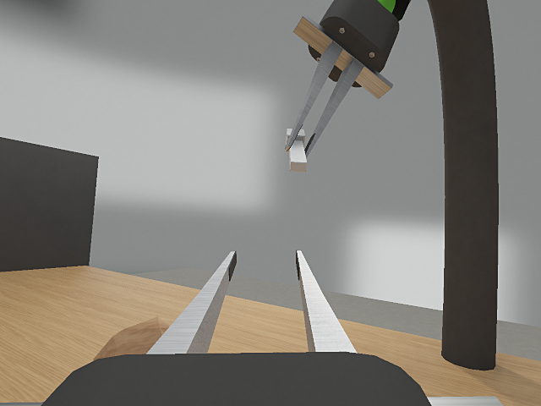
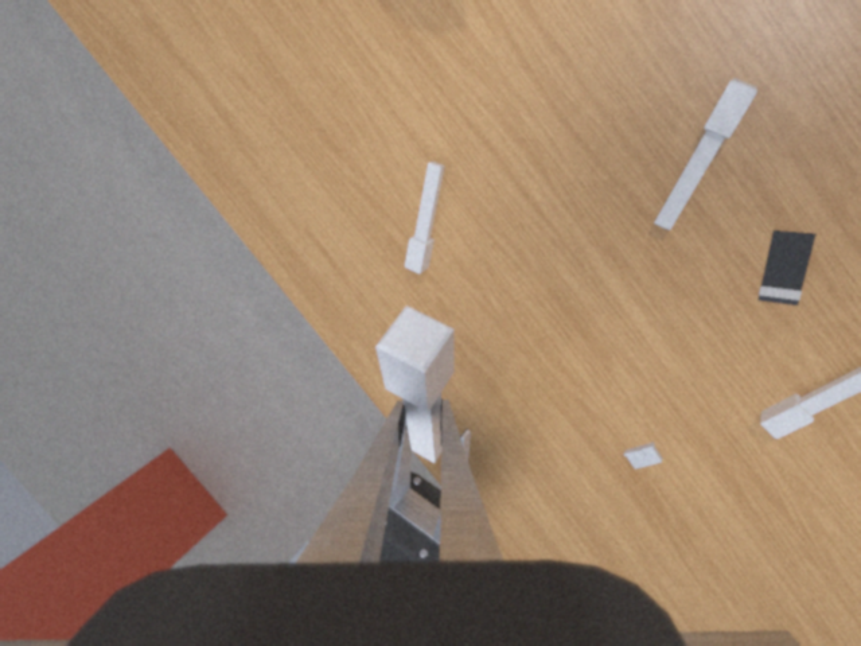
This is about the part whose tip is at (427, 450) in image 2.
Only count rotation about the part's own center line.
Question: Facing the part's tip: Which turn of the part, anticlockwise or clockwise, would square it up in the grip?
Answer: clockwise
